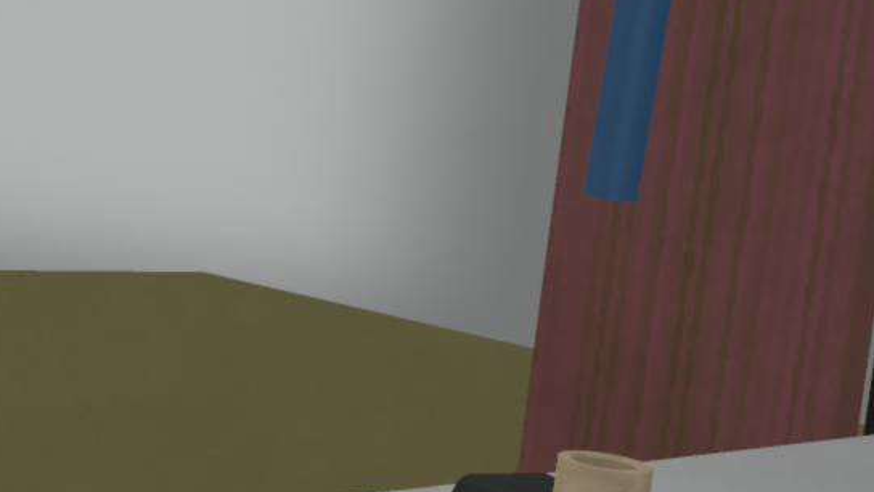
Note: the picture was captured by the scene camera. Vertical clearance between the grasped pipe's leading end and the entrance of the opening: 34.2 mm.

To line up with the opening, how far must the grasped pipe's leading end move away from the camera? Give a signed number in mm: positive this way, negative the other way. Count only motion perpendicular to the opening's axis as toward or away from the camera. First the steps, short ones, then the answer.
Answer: Tip at (610, 197), opening at (605, 461)
Gap along the axis ≈ 34.2 mm
Pushed straight in, it lands at (574, 462)
Its miss has a component of 5.5 px nearer to the camera
Scale that way ≈ 1.4 px/mm
Offset = 5.5 / 1.4 = 3.9 mm
Answer: 3.9
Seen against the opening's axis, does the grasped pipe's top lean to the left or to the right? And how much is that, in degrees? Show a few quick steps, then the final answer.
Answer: Tip at (610, 197)
20 mm back along its center line: (636, 40)
If it were straight, that would be at (631, 40)
The difference has a component of 5.4 px to the right
At about 8.15 px/mm, that's 5.4 / 8.15 = 0.7 mm
Its top leans asin(0.7 / 20) = 2° that way, so its tip points to the left
Answer: 2° right
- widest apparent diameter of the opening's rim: 66 px
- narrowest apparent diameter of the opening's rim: 11 px
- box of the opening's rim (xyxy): [573, 454, 638, 469]
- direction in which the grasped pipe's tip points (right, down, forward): [-0.14, 0.98, 0.10]
